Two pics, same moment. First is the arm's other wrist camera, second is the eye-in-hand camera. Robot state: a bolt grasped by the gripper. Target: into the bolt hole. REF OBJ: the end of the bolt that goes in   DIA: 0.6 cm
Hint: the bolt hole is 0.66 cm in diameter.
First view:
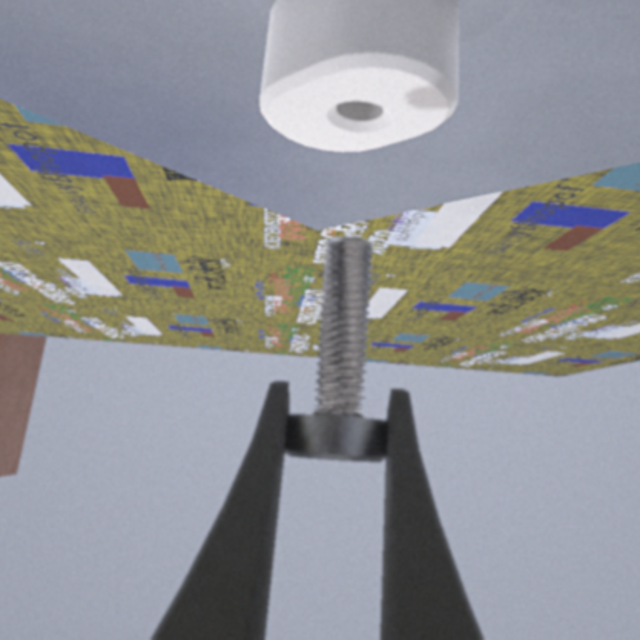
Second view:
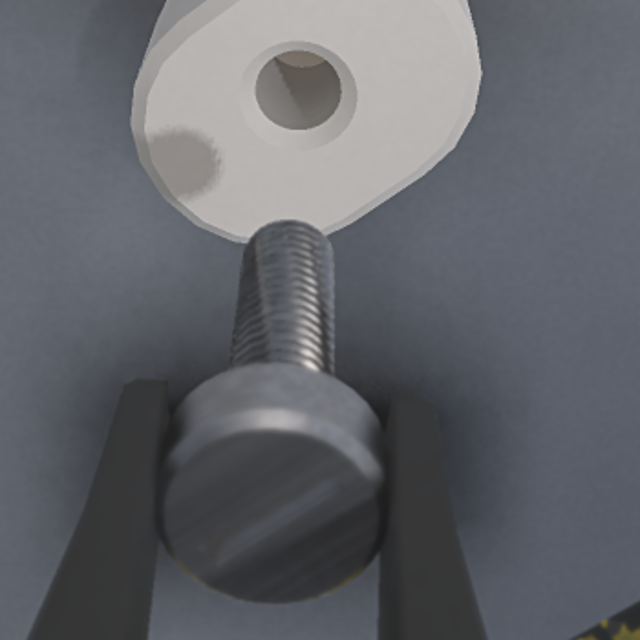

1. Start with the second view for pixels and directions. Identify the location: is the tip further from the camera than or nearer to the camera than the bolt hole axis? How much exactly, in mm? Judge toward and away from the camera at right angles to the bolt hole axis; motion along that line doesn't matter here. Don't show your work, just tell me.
3 mm further
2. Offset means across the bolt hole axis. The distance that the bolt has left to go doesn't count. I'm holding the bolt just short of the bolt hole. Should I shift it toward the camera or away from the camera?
I should shift it toward the camera.
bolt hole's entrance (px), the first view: (359, 117)
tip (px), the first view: (349, 242)
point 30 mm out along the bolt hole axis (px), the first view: (344, 338)
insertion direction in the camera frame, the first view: [0.06, -0.94, 0.32]
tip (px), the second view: (288, 258)
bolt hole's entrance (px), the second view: (297, 96)
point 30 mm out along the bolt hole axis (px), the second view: (282, 307)
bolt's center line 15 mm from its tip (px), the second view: (279, 396)
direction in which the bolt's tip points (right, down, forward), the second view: [0.01, -0.35, 0.94]
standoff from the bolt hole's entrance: 19 mm
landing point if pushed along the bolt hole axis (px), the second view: (297, 135)
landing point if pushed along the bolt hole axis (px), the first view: (359, 105)
